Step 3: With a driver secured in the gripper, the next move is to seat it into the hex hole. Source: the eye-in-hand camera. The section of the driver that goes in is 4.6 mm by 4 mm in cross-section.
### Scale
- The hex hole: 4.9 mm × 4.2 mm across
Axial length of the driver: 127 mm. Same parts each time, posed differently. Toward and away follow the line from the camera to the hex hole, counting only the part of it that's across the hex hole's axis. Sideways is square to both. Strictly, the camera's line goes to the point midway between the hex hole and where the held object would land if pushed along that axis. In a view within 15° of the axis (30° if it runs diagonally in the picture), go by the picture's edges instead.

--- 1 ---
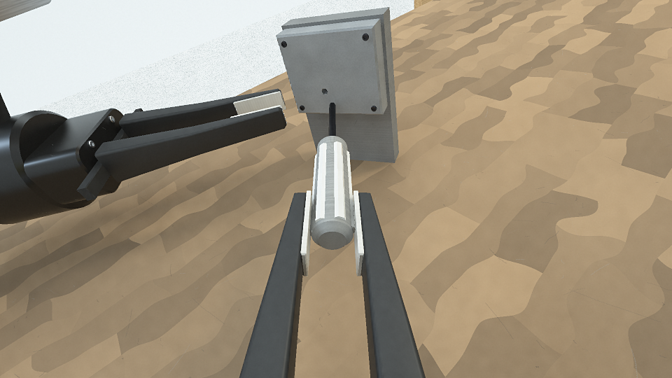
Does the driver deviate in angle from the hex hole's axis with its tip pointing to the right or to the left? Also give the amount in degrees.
14 degrees left
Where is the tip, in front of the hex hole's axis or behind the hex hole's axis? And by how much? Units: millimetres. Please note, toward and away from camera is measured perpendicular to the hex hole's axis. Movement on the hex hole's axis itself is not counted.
3.6 mm behind
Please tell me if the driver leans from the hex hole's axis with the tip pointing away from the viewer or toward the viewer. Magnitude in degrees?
17 degrees away
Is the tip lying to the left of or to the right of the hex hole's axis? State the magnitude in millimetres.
10.1 mm right
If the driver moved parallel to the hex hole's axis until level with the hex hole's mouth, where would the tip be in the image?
(332, 104)

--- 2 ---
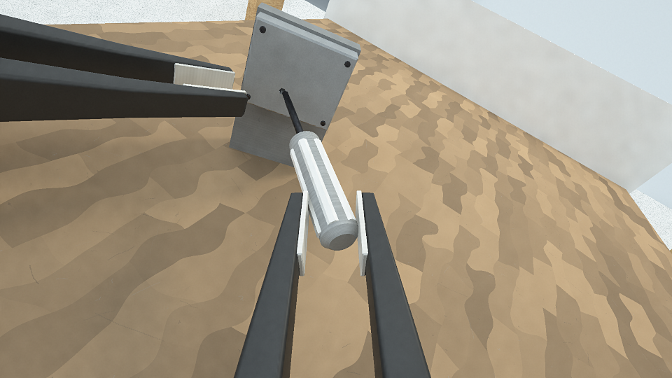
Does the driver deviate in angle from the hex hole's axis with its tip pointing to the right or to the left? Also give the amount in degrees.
18 degrees left
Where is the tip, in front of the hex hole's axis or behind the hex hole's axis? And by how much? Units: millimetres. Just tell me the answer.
1.6 mm in front
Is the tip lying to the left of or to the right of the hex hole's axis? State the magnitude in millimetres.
2.1 mm right
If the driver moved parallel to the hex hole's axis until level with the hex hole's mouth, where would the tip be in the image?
(286, 90)

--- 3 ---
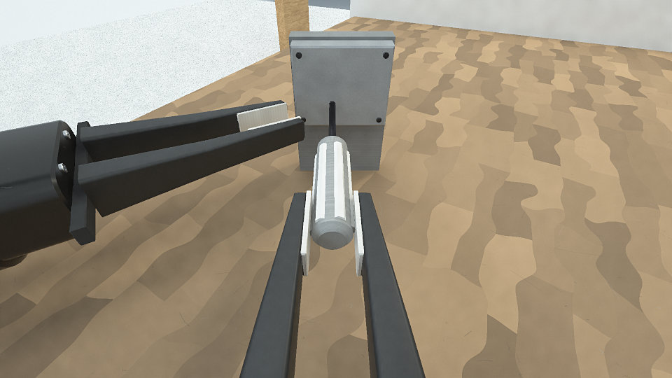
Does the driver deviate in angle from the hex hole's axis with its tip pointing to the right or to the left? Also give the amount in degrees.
0 degrees
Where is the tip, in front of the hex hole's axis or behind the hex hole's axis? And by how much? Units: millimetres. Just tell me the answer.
0.0 mm
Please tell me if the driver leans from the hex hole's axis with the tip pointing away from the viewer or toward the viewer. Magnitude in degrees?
0 degrees
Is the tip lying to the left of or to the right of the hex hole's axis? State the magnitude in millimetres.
0.0 mm
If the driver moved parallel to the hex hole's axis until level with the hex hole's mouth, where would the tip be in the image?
(332, 103)

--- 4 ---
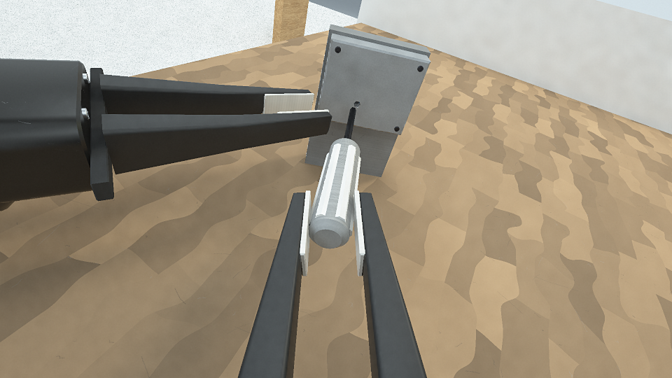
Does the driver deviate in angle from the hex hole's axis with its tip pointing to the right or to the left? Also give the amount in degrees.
6 degrees right
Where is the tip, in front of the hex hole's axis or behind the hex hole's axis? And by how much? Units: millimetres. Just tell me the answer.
2.1 mm behind
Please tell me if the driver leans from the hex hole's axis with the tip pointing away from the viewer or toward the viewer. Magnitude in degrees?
2 degrees away
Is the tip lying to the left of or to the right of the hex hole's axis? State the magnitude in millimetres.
3.1 mm left
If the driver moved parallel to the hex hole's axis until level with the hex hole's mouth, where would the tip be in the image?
(353, 107)

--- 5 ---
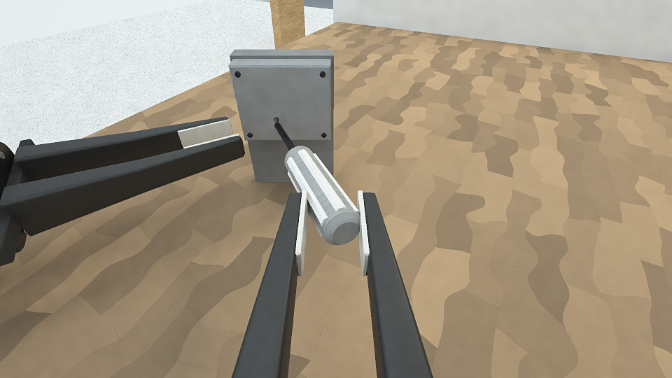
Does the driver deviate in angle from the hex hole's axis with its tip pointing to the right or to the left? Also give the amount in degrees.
17 degrees left
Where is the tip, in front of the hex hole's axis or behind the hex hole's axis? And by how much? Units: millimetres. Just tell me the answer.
0.0 mm
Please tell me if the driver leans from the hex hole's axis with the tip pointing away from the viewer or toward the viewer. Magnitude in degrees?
14 degrees away
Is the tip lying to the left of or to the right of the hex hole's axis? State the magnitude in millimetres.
1.4 mm right
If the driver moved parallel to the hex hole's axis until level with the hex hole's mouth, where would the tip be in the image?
(278, 120)

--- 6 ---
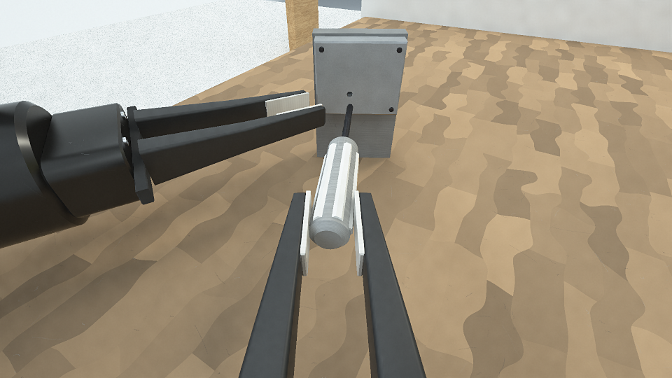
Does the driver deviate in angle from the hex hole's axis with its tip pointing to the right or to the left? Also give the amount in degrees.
5 degrees right
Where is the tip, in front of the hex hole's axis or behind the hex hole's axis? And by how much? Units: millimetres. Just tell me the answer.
3.6 mm in front
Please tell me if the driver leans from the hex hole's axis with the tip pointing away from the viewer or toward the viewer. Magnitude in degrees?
1 degree away
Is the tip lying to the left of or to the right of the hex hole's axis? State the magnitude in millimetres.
0.1 mm left
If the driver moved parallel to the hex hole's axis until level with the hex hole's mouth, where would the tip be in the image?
(349, 89)

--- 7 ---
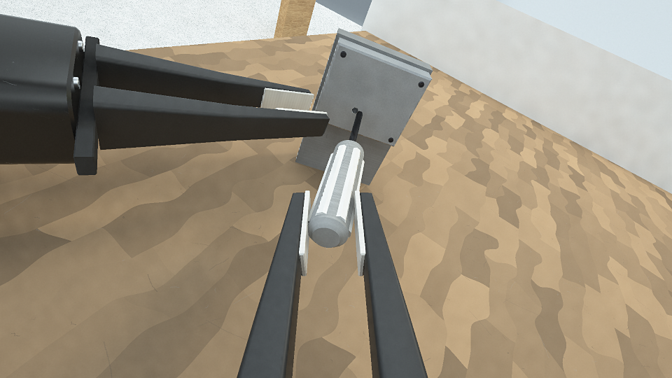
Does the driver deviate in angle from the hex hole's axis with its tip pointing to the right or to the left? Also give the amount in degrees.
7 degrees right
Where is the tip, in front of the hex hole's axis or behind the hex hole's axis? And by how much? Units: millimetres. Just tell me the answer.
1.3 mm behind
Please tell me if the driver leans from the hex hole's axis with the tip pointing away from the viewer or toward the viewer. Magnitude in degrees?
3 degrees away
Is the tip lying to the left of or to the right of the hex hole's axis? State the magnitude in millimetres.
3.5 mm right
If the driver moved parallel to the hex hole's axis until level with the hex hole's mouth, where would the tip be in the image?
(359, 112)

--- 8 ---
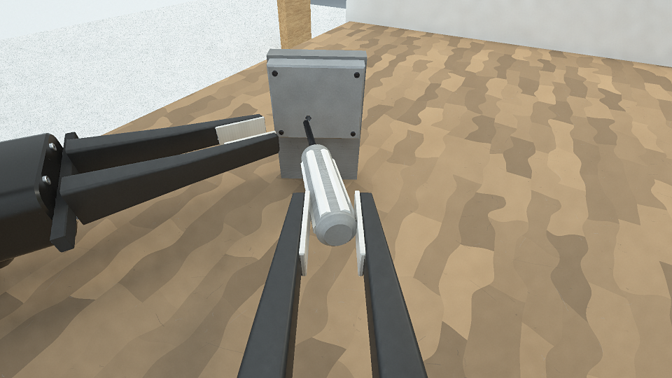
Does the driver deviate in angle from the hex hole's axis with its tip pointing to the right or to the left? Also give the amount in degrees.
9 degrees left
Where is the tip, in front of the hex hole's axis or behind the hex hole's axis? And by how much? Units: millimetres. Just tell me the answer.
0.9 mm in front
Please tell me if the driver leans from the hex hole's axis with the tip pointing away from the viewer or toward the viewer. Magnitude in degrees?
9 degrees away
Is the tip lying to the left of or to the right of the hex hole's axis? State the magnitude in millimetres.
1.2 mm left
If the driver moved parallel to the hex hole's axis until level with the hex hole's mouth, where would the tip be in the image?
(306, 116)
